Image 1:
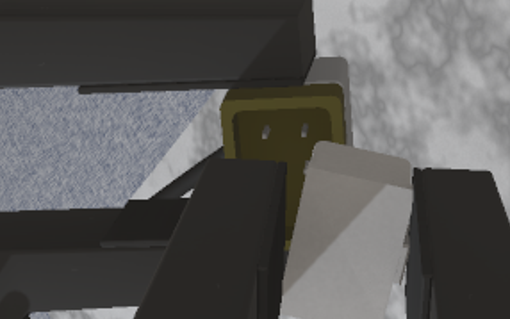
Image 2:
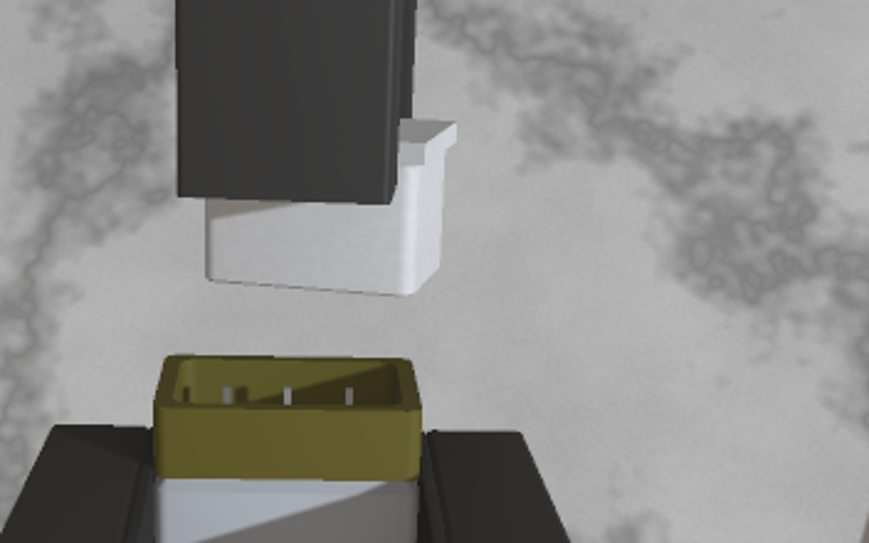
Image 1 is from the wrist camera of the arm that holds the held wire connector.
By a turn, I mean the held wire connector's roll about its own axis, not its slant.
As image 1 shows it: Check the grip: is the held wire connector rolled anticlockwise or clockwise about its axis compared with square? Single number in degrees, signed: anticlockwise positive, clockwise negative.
-10
